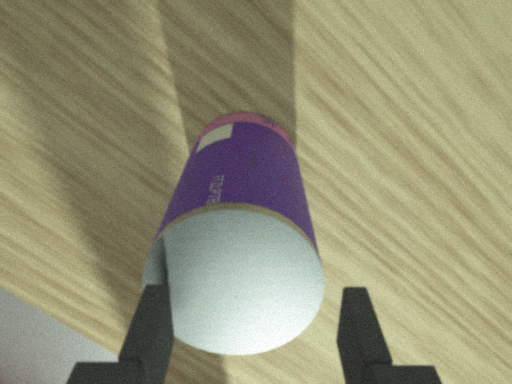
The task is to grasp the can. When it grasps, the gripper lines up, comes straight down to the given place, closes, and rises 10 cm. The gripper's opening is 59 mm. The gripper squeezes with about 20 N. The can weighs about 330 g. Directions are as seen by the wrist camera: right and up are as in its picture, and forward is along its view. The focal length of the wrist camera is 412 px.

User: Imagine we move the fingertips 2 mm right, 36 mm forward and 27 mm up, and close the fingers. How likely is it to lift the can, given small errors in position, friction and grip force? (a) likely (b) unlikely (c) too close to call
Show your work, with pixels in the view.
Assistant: Open fingertips: (193, 227) and (326, 229)
Their height above the table: 85 mm
Way in: a finger hits the can at (153, 253).
Answer: b

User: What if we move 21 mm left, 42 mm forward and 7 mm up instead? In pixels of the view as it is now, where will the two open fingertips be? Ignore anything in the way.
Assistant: (145, 269) and (274, 271)

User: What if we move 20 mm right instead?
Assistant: (228, 313) and (394, 315)

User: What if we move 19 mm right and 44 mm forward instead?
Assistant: (232, 285) and (360, 286)

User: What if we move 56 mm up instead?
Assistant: (172, 155) and (338, 157)
